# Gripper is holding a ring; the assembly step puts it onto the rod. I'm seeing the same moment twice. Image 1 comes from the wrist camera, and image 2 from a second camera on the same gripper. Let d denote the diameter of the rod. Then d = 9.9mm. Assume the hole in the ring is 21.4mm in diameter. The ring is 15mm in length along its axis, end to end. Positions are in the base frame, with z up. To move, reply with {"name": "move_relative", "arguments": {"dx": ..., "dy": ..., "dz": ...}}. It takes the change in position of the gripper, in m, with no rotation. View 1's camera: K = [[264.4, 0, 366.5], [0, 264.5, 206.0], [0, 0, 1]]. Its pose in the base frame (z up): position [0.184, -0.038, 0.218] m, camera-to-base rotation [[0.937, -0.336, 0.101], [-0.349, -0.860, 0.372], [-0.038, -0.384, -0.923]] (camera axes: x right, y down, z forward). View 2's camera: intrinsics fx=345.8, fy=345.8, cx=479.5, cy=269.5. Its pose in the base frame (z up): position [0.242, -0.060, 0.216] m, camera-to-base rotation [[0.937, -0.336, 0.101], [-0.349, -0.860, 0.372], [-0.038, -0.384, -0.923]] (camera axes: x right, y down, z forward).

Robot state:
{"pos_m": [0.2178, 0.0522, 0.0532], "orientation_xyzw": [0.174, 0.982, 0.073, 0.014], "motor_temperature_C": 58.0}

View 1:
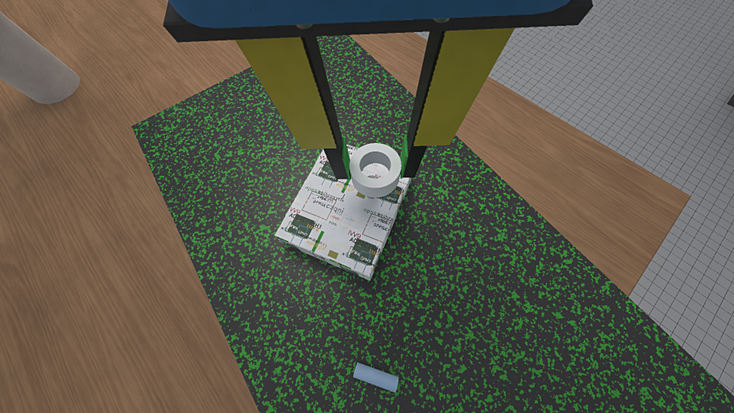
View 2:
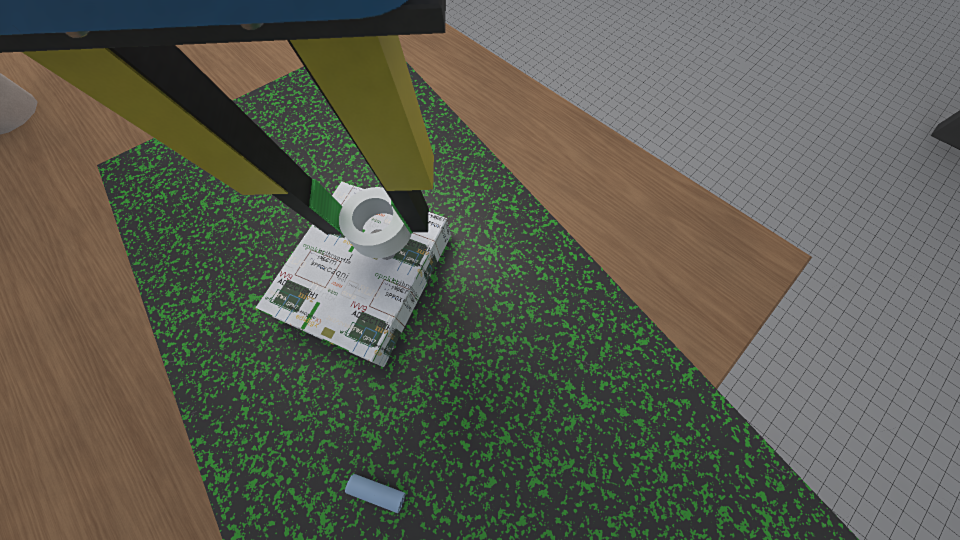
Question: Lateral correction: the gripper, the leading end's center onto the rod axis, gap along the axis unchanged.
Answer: {"name": "move_relative", "arguments": {"dx": -0.0038, "dy": -0.0014, "dz": 0.0000}}
